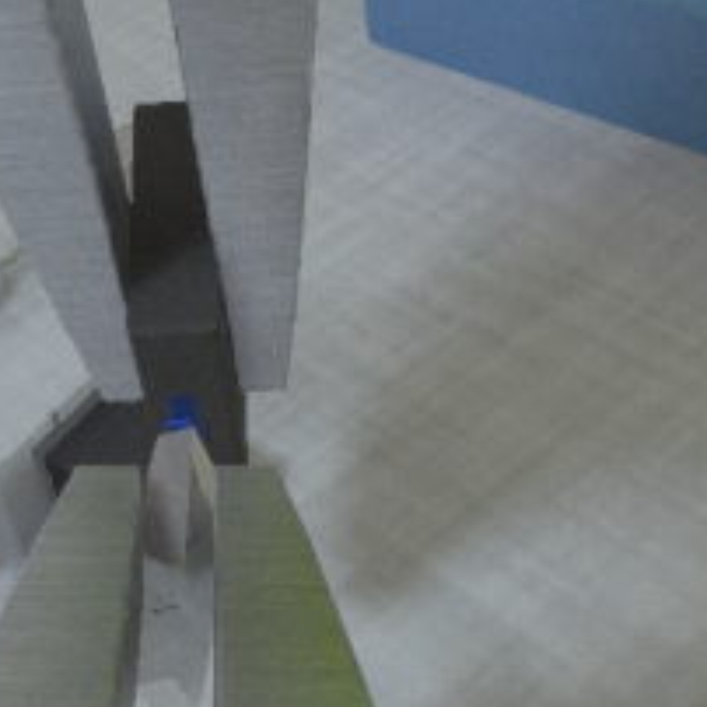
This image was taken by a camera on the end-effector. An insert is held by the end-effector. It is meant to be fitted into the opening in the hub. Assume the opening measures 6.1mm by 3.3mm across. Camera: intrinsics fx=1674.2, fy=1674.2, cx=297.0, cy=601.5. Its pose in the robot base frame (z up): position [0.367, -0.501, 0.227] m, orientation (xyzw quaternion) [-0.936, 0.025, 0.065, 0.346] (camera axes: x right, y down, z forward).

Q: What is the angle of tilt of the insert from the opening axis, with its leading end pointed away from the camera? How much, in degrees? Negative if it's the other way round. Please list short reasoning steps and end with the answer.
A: If it were straight, the insert would be seen about 52° from end-on
It's seen about 42° from end-on
Its back end leans 52 - 42 = 10° closer to the camera, so its leading end points farther from the camera
Final answer: 10

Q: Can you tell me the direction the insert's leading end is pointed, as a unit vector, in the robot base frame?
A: [0.01, 1.00, -0.02]

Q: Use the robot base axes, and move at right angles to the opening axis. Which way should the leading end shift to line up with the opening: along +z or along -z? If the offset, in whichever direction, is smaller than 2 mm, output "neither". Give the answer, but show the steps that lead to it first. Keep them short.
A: Move right ≈ 0.8 mm, along [0.98, 0.03, -0.19]
Move farther from the camera ≈ 28.5 mm, along [-0.19, 0.16, -0.97]
z: 0.8 × -0.19 + 28.5 × -0.97 = -27.8 mm
Final answer: -z

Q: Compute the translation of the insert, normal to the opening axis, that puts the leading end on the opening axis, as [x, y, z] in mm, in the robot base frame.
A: [-4.8, 4.7, -27.7]

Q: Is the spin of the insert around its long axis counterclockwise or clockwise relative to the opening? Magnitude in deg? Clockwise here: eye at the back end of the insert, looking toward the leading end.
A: Can't tell exactly from this view: somewhere between 10° clockwise and 23° counterclockwise. A closer look or another angle would help.

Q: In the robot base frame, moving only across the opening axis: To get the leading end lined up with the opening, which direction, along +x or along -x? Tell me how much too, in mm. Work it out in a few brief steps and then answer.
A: Move right ≈ 0.8 mm, along [0.98, 0.03, -0.19]
Move farther from the camera ≈ 28.5 mm, along [-0.19, 0.16, -0.97]
x: 0.8 × 0.98 + 28.5 × -0.19 = -4.6 mm
Final answer: -x, 4.6 mm

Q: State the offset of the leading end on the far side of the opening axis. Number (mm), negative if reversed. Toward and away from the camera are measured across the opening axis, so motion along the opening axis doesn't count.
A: -28.5

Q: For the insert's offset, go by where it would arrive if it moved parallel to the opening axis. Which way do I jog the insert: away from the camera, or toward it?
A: away

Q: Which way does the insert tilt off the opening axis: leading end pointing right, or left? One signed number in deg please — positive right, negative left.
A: 3

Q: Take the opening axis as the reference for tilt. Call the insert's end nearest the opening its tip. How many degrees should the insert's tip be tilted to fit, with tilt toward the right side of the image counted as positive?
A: -3°
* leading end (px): (189, 409)
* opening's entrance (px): (195, 433)
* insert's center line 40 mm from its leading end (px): (166, 698)
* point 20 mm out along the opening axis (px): (195, 564)
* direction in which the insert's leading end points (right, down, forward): [0.01, -0.75, 0.66]
